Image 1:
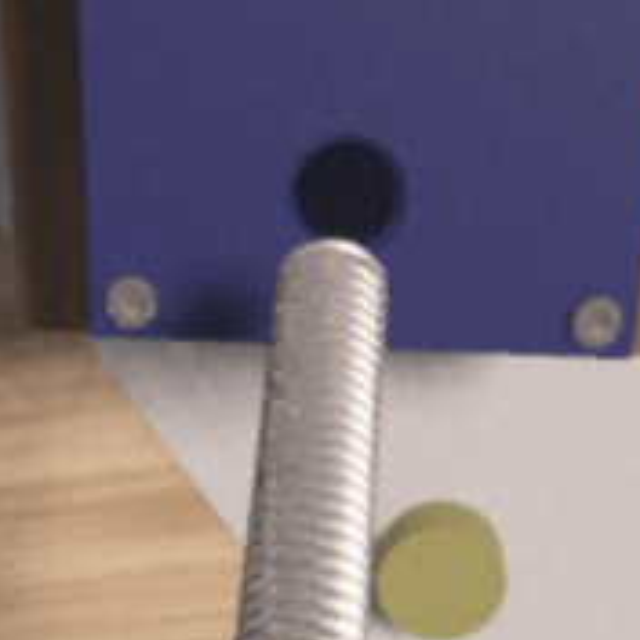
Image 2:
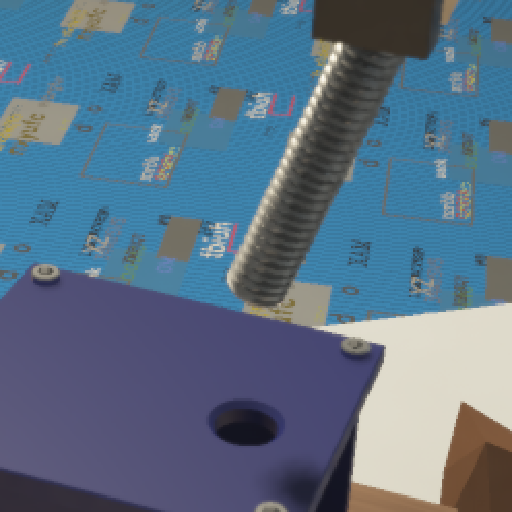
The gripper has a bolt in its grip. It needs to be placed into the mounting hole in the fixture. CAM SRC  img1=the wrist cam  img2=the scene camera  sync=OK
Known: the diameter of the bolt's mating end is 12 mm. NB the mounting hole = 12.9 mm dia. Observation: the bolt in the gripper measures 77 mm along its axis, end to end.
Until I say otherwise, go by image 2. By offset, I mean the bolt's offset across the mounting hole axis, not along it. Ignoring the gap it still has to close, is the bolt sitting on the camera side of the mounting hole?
Yes

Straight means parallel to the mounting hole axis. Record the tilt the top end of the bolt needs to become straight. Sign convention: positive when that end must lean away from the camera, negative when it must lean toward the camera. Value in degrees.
7°

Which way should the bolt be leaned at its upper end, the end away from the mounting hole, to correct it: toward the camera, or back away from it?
Back away from it

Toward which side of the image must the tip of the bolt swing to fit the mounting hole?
Right

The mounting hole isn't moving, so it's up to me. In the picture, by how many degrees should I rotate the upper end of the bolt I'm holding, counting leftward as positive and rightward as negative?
17°

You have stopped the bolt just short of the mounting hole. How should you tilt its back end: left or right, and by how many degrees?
Left, 17°
